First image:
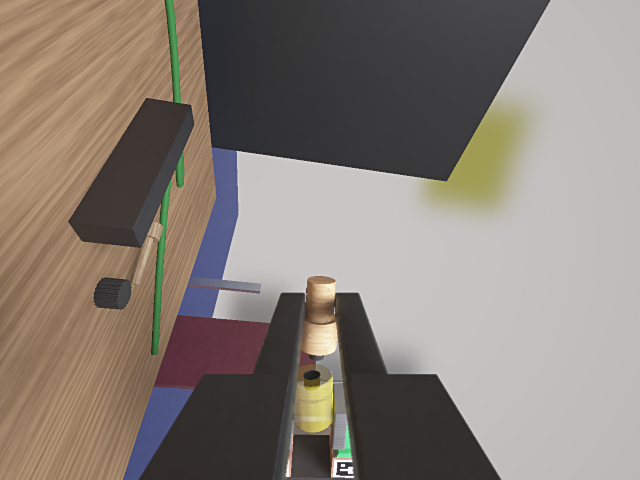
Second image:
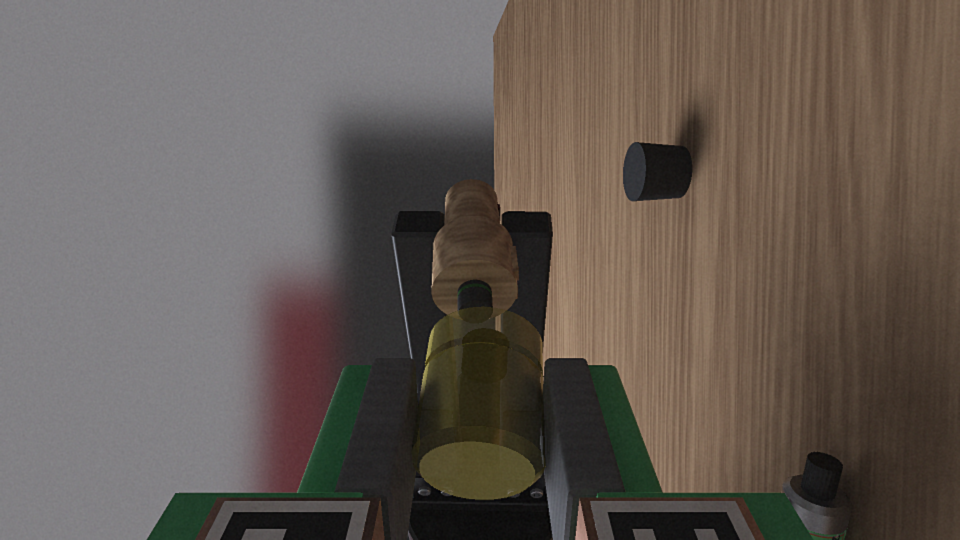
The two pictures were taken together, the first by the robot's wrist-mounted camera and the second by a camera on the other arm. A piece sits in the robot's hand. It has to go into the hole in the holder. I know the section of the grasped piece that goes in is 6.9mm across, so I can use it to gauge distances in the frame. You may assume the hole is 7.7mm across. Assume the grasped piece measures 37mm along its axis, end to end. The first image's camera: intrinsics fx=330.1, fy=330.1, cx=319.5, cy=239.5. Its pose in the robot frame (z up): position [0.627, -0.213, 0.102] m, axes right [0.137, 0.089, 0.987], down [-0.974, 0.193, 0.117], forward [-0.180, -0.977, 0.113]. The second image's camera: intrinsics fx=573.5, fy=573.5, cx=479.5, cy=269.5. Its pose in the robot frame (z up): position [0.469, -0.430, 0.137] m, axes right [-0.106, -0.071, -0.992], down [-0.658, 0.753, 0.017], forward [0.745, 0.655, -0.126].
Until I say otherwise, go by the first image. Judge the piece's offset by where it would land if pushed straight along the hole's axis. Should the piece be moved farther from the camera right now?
Yes
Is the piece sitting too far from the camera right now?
No
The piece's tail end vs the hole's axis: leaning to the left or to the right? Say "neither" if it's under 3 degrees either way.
Right
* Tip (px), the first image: [316, 357]
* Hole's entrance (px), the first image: [311, 374]
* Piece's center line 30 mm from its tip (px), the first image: [320, 294]
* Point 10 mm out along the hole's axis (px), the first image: [311, 355]
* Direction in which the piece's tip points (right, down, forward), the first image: [-0.06, 0.98, 0.16]
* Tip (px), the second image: [475, 312]
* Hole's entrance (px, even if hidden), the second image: [485, 344]
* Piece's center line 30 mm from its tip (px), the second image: [472, 218]
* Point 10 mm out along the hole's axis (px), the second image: [488, 302]
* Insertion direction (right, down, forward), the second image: [-0.06, 0.68, -0.73]
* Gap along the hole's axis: 11.4 mm
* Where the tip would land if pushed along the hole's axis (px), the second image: [471, 358]
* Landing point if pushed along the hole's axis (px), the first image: [317, 379]
